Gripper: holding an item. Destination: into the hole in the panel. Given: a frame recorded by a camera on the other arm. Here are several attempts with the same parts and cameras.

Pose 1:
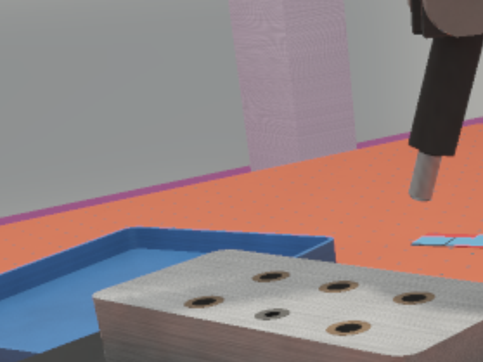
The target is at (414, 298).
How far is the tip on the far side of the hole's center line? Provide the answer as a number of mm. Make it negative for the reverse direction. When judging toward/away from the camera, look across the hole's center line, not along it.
7.1
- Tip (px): (418, 199)

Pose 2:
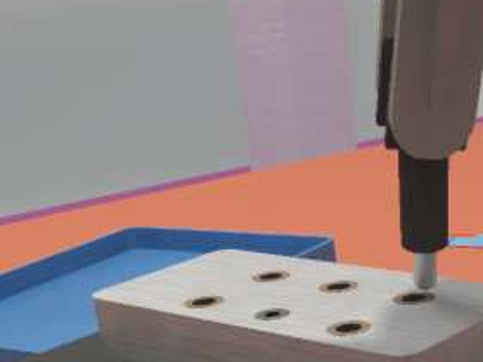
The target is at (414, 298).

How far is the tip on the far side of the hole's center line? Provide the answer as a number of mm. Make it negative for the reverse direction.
2.8
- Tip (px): (425, 285)

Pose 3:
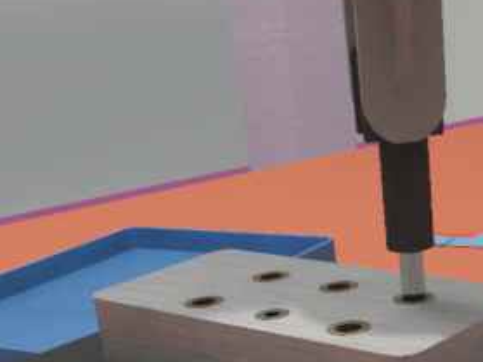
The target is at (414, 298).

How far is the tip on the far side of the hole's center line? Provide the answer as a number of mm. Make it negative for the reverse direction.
0.0
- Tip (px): (413, 294)

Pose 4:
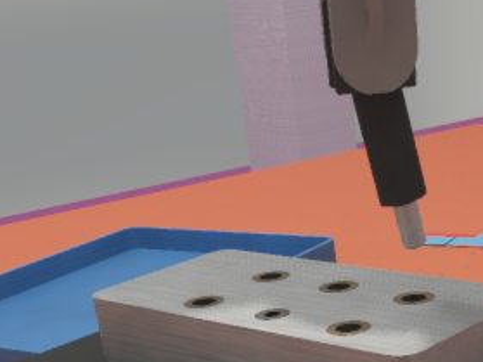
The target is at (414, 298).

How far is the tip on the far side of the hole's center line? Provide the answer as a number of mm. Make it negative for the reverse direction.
2.6
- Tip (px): (415, 246)

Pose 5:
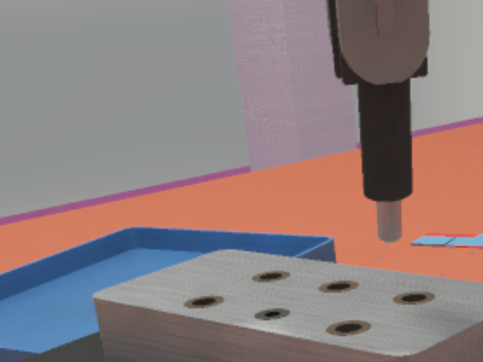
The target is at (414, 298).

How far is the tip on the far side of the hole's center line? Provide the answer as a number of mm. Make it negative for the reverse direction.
-0.9
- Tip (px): (390, 239)

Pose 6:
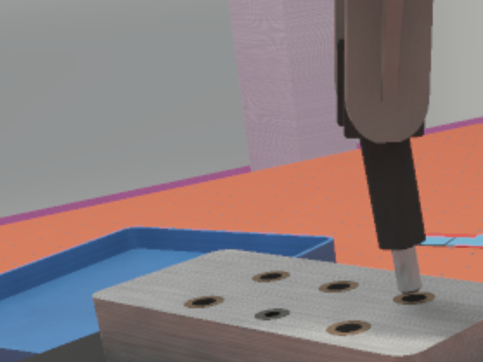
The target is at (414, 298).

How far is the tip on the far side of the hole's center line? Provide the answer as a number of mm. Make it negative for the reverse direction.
-1.3
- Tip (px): (410, 291)

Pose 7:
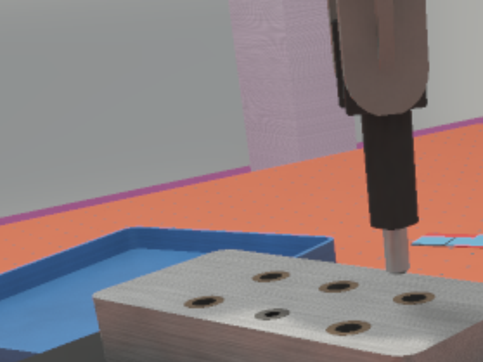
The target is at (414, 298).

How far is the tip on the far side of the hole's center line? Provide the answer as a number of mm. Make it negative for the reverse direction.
-1.4
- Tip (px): (398, 272)

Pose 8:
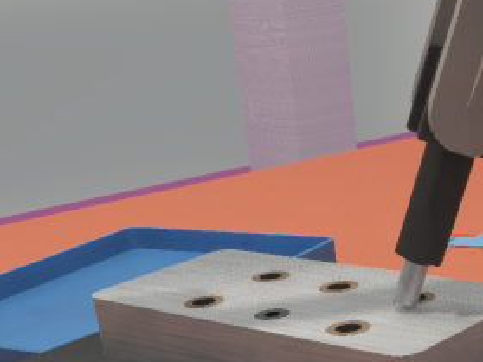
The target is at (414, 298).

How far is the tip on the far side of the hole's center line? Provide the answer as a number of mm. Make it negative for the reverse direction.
-7.8
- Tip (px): (403, 305)
